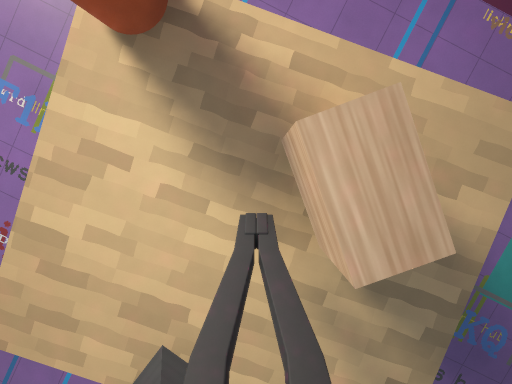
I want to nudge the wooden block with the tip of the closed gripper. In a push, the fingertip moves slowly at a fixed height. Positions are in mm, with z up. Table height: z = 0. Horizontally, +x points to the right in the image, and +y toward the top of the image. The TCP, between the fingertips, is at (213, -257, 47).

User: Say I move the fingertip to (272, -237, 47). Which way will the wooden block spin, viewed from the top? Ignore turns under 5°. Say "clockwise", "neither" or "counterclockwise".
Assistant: neither

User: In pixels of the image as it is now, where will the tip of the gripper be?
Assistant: (345, 190)

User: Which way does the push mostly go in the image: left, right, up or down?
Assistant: right

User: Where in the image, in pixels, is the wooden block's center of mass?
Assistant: (350, 184)

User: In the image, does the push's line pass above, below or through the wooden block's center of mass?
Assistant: Through it

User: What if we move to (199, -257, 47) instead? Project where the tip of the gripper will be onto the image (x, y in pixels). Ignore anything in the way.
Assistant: (234, 221)
